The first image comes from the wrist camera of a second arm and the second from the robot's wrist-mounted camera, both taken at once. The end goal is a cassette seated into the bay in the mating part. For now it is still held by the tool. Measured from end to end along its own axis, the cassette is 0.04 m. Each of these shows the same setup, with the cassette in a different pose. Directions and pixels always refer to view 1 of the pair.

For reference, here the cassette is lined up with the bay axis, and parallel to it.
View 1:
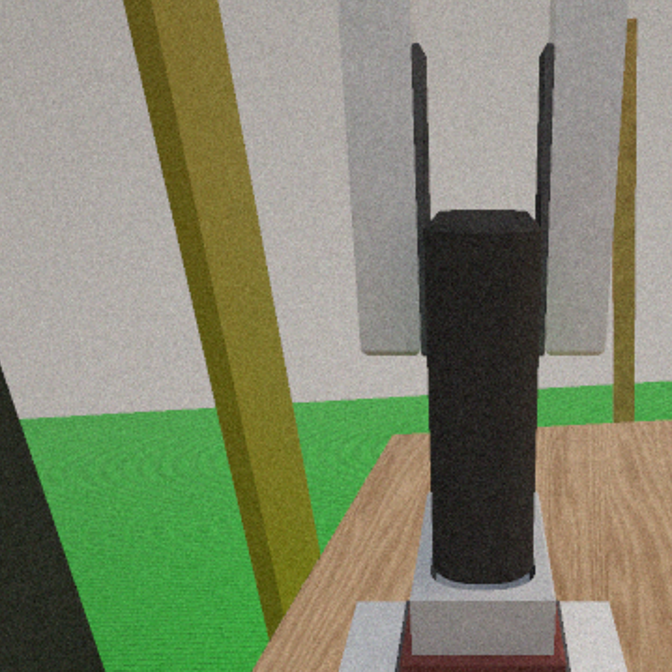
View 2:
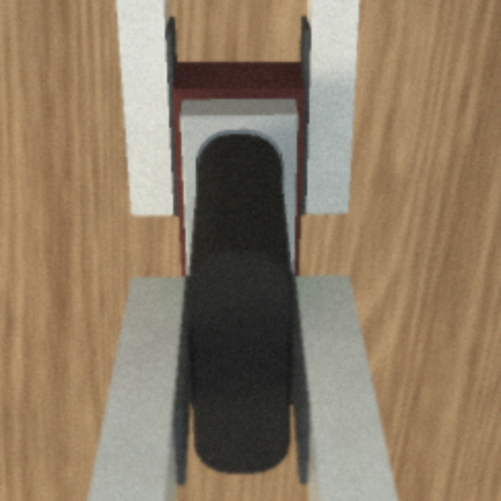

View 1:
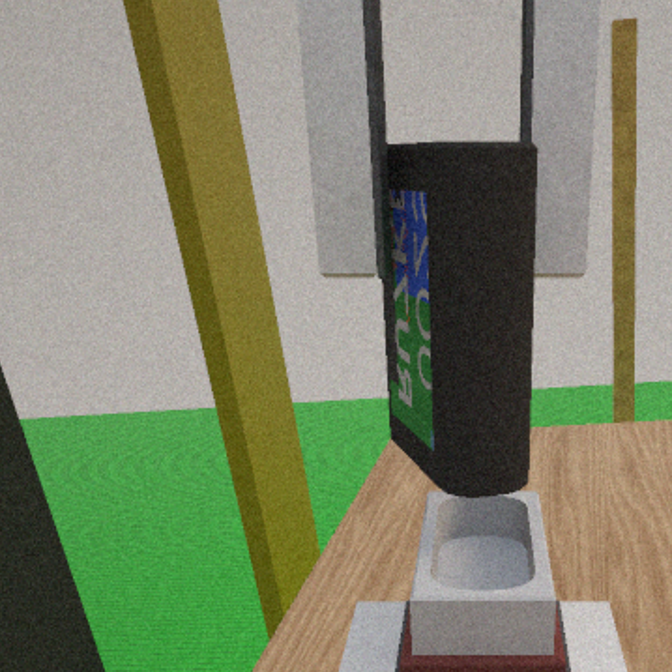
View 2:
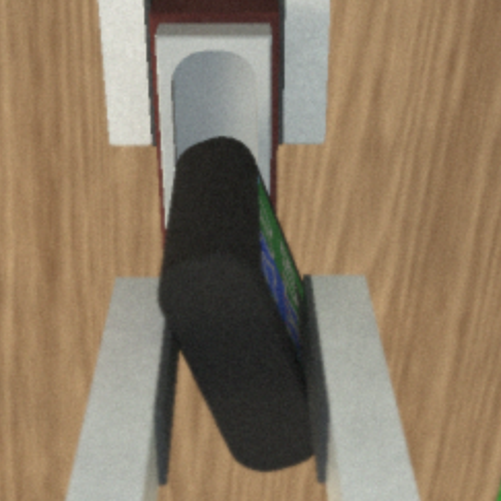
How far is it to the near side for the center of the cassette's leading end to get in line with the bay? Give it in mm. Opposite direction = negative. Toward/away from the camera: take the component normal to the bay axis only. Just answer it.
9.8

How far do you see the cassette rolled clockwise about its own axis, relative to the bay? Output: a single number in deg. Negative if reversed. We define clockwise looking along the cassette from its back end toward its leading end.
-20

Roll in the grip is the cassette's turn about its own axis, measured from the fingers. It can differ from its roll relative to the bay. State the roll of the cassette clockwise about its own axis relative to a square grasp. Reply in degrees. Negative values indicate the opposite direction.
-20

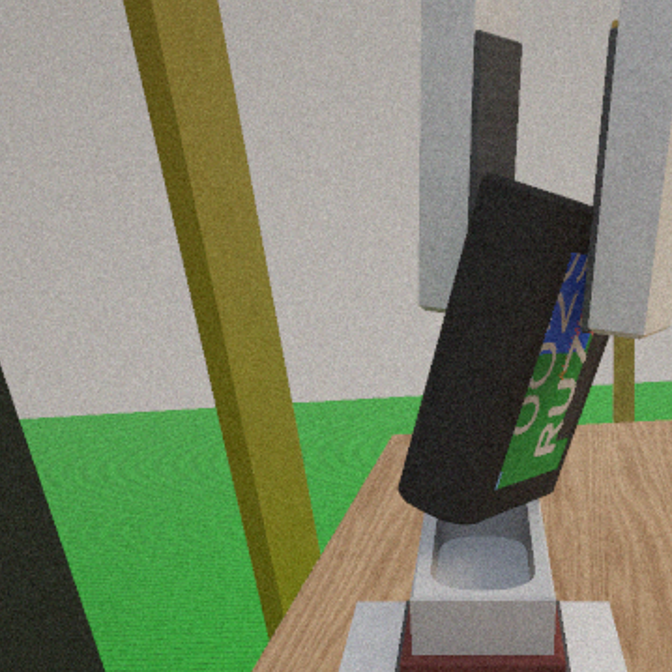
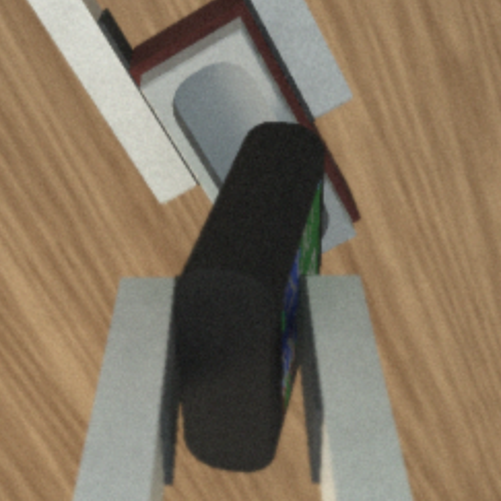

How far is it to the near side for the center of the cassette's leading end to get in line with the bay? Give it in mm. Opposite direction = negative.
8.7

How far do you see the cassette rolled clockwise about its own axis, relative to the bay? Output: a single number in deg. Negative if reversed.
29

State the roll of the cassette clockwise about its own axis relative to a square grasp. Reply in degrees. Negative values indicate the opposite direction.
-1

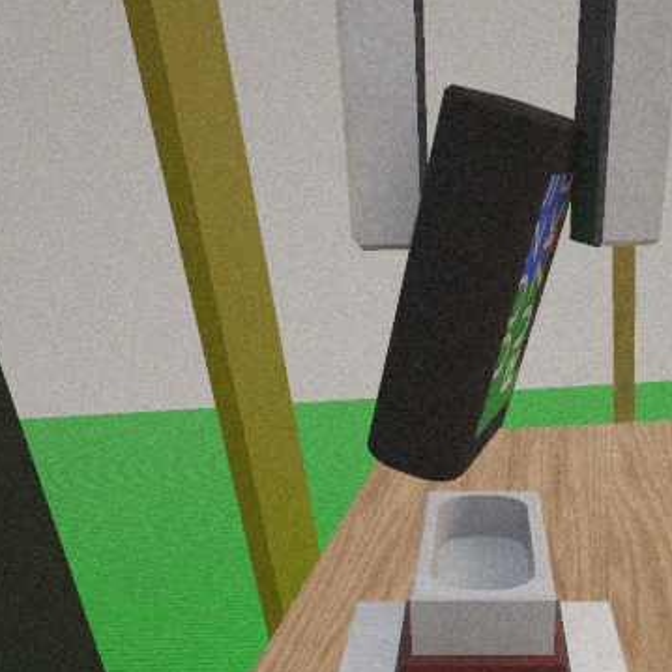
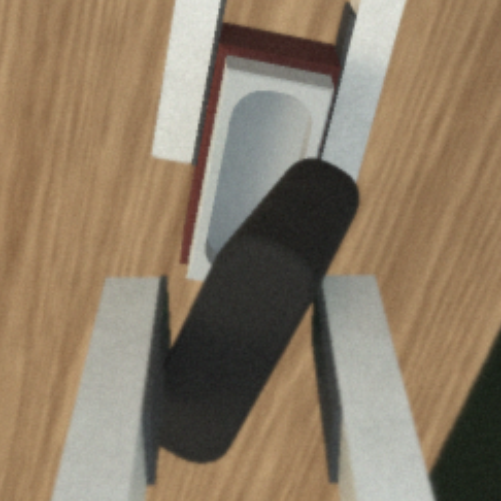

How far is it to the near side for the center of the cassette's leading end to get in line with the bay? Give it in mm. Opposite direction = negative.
4.8

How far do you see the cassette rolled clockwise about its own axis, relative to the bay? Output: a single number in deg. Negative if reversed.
13

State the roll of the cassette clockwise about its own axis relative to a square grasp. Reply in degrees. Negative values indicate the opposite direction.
26

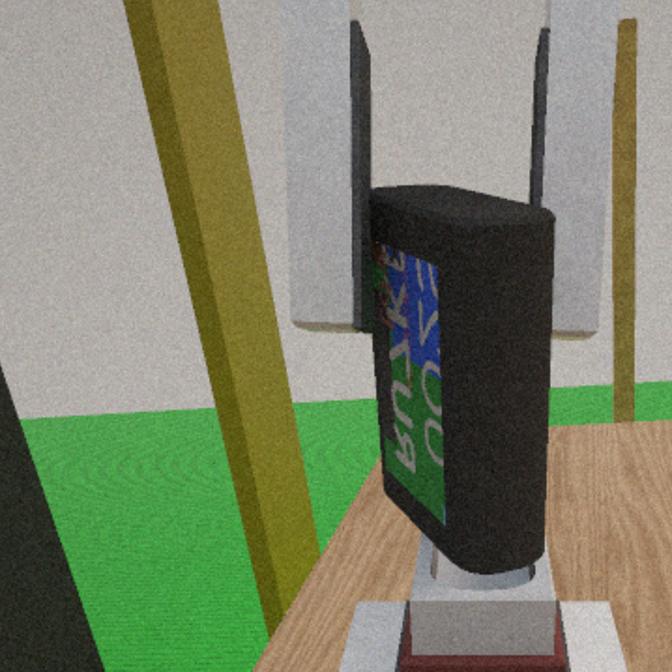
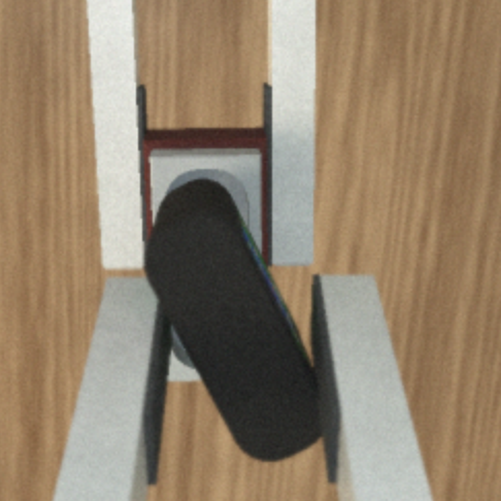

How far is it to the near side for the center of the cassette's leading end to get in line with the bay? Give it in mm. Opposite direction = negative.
0.2

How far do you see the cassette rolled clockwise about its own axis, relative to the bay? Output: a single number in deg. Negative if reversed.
-26

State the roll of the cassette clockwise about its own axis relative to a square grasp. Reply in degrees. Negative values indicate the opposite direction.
-26

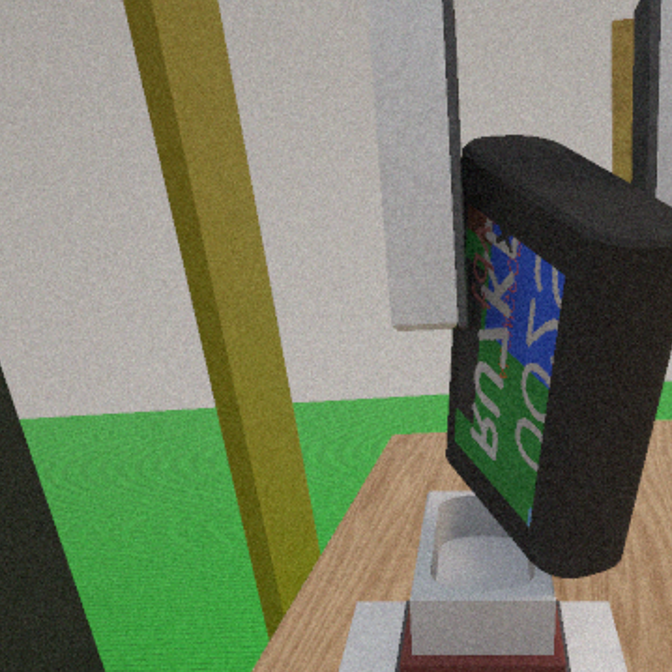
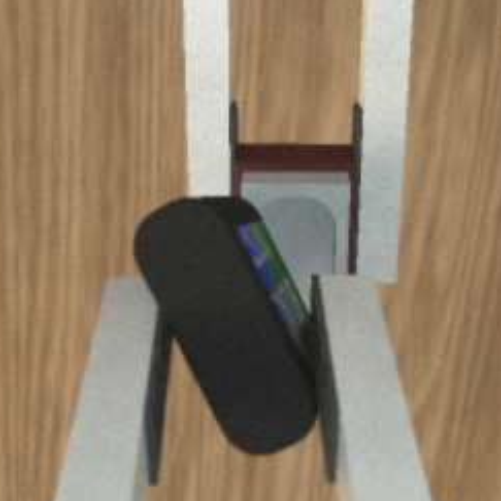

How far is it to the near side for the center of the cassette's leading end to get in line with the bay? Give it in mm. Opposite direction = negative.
-2.0

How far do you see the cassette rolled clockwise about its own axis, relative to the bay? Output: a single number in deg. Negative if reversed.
-28

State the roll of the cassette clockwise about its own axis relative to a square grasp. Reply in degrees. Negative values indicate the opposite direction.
-26
